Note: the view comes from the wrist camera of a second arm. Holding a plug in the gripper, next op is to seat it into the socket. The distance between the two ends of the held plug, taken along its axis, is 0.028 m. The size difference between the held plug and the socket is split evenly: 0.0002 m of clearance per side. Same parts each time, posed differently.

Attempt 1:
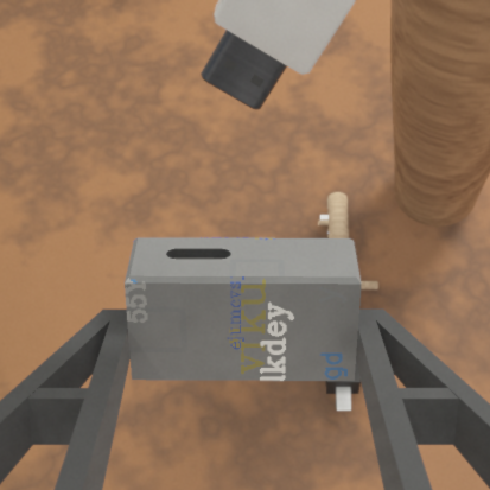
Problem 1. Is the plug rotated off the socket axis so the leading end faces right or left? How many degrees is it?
left, 31°
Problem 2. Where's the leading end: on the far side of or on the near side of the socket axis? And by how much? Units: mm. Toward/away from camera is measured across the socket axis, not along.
near side, 2.6 mm
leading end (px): [229, 92]

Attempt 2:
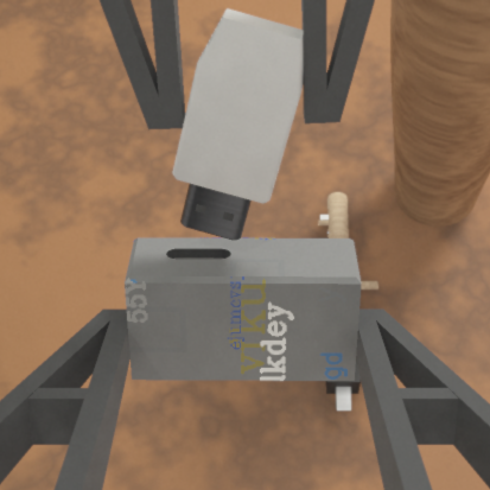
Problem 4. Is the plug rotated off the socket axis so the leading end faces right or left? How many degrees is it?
left, 14°
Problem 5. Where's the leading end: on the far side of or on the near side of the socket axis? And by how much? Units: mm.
near side, 0.5 mm
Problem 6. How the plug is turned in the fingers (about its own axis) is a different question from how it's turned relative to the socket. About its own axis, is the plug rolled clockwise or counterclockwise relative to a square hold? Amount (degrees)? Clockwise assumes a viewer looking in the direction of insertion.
clockwise, 6°
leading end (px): [210, 230]
